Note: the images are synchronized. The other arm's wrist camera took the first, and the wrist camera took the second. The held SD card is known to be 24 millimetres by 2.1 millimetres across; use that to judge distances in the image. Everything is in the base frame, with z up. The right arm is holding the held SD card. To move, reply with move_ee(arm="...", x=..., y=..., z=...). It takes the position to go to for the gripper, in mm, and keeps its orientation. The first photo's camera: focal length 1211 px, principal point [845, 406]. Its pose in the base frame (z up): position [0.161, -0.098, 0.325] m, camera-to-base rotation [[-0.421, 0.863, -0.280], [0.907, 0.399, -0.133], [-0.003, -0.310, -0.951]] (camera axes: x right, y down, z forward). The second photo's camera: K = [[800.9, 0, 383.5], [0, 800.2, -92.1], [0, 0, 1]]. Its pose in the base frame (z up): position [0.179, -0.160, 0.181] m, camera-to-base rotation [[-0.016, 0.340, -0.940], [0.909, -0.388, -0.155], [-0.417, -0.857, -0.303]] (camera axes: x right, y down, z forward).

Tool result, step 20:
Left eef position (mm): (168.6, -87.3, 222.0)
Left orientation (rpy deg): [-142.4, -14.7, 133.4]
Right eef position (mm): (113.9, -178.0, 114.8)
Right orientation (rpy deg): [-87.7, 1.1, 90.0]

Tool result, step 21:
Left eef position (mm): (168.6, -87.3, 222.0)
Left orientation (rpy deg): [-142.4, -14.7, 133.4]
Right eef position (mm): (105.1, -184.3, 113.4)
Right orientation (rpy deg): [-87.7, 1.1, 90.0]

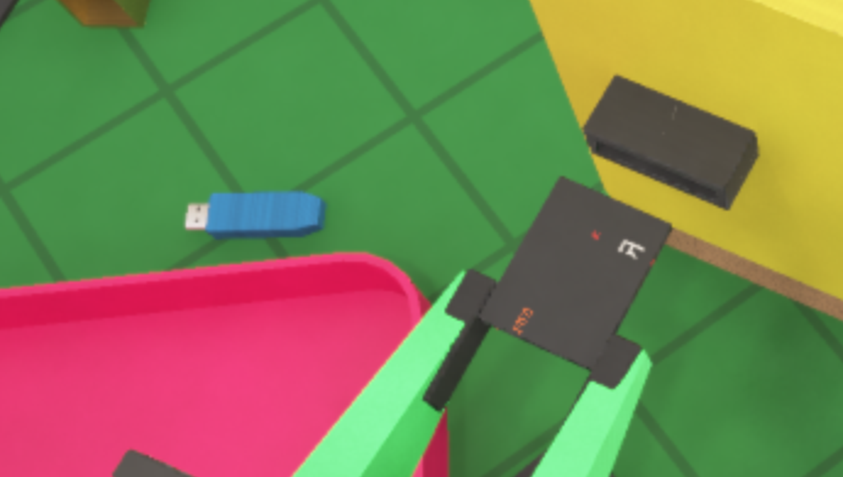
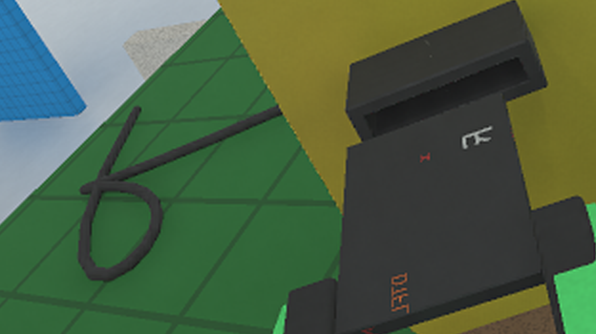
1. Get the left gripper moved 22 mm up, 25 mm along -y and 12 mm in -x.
move_ee(arm="left", x=156.6, y=-112.3, z=244.0)
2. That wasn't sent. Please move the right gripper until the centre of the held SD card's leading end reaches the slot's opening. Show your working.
Now at (105.1, -184.3, 113.4)
Move by (-10.4, 2.2, -3.7)
x: 105.1 - 10.4 = 94.7
y: -184.3 + 2.2 = -182.1
z: 113.4 - 3.7 = 109.7
=> move_ee(arm="right", x=94.7, y=-182.1, z=109.7)
